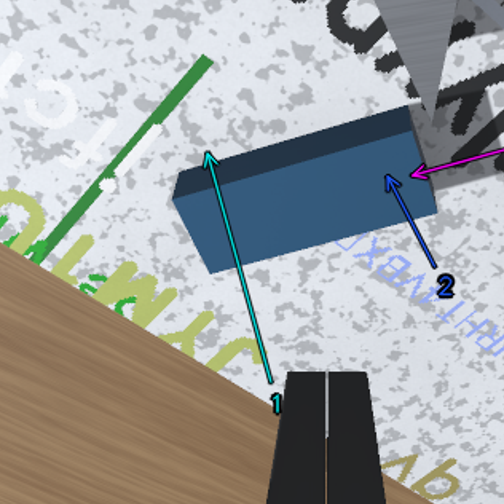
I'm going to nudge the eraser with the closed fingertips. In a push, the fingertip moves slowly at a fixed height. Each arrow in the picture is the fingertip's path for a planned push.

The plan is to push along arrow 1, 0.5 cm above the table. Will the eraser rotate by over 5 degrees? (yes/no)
yes
